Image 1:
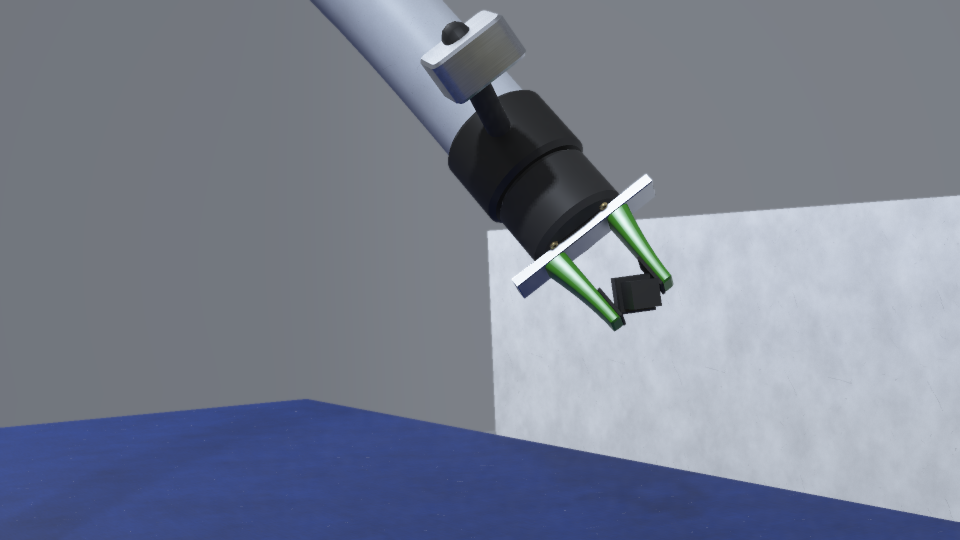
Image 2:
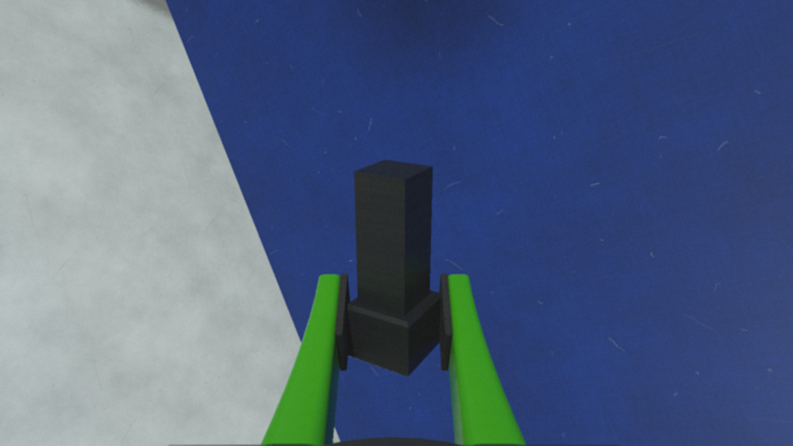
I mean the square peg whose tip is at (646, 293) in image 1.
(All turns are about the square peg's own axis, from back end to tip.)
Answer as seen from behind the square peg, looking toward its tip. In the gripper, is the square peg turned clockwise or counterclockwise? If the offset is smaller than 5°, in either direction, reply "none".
Counterclockwise

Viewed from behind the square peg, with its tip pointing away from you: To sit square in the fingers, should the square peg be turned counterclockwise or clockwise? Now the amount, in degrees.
Clockwise, 30°
